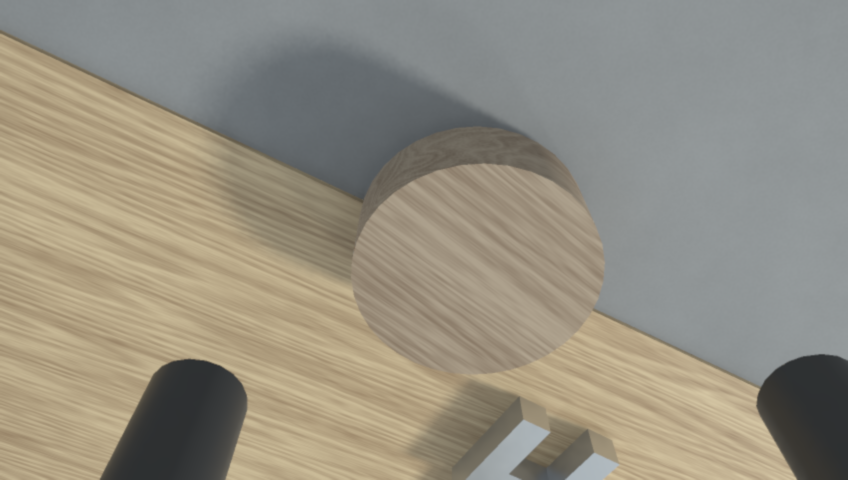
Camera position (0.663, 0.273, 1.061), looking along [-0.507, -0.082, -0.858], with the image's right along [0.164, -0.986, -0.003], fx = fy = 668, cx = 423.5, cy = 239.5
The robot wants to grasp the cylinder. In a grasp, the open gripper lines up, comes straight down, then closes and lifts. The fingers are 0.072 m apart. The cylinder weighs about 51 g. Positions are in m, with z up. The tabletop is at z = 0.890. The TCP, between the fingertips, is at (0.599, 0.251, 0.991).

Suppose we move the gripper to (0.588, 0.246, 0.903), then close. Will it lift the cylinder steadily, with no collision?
No

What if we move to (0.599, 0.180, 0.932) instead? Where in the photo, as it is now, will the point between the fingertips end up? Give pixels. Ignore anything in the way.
(784, 246)

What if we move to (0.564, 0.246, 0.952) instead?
(471, 381)

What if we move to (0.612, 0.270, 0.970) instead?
(388, 219)

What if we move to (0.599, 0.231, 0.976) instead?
(615, 344)

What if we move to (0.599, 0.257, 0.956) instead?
(455, 256)

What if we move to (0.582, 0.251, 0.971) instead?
(469, 381)

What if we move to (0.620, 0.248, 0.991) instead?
(569, 268)
